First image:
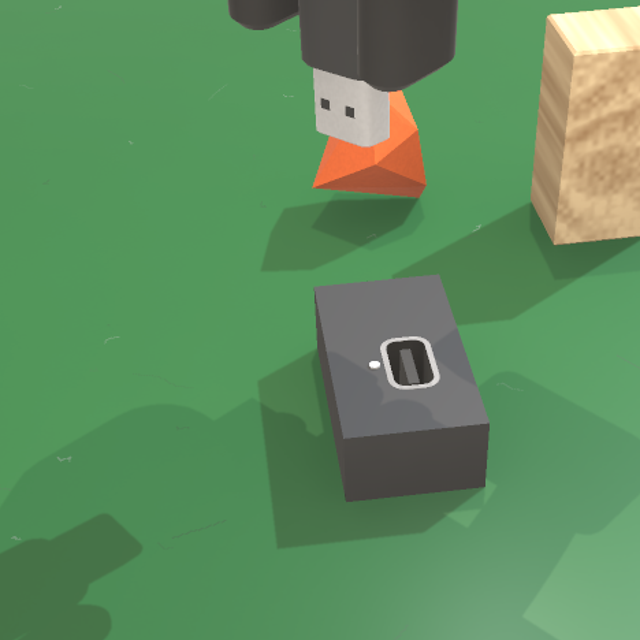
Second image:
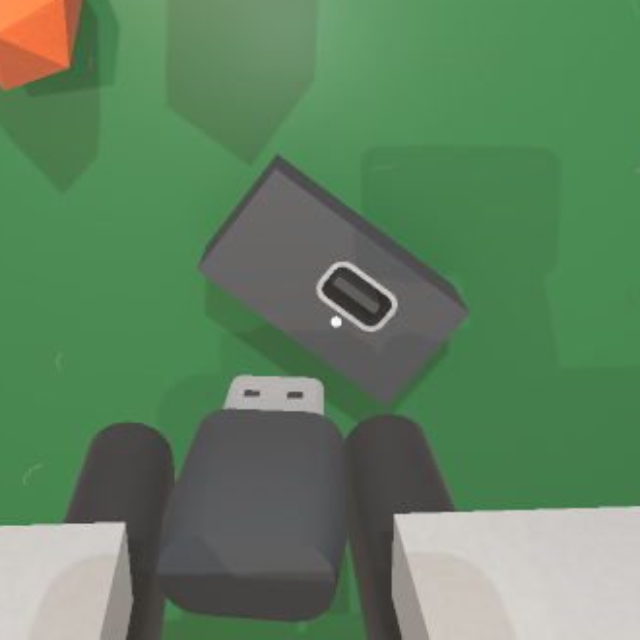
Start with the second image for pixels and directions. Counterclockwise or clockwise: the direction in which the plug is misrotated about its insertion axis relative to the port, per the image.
counterclockwise
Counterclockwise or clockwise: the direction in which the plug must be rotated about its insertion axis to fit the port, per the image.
clockwise
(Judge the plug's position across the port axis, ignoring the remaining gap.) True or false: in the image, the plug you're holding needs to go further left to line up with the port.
False
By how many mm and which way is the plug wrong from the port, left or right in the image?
14 mm left
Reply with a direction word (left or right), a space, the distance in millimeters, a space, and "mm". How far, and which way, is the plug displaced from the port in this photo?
left 14 mm
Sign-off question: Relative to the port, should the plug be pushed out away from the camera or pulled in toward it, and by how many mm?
Out away from the camera, 3 mm
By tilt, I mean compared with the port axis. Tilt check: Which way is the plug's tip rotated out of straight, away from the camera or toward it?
The tip is rotated 3° away from the camera.
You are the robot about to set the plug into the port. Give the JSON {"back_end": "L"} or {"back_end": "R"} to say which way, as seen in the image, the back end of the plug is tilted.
{"back_end": "L"}
